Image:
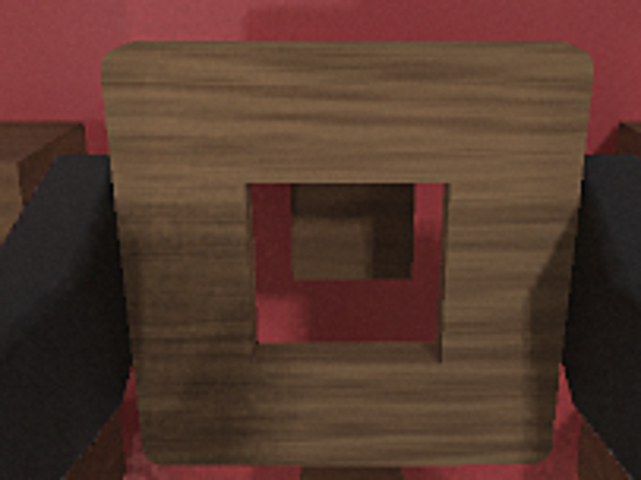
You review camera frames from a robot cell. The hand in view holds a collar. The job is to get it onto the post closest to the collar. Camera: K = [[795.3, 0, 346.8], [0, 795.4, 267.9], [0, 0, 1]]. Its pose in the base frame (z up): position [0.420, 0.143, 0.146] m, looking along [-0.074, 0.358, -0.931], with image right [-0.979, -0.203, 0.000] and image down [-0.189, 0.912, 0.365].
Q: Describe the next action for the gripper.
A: It's lined up and straight, so guide it straight on.
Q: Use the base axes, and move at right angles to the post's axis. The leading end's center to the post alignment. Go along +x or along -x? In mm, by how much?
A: -x, 0.9 mm
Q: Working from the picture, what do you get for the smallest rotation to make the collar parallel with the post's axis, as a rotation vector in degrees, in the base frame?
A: [0, 0, 0]
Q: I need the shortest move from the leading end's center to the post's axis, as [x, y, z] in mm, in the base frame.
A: [-0.9, 0.2, 0.0]
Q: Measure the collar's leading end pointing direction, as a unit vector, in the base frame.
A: [0.00, 0.00, -1.00]
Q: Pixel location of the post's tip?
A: (352, 223)
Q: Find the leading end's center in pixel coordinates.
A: (347, 259)
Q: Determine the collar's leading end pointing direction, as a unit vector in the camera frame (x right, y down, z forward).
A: [0.00, -0.37, 0.93]
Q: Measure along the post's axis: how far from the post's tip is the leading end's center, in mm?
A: 16.1 mm
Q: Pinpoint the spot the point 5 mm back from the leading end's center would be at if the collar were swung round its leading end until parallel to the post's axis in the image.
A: (347, 274)
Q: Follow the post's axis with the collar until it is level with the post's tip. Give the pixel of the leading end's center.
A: (347, 220)
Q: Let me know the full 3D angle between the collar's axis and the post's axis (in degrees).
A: 0°
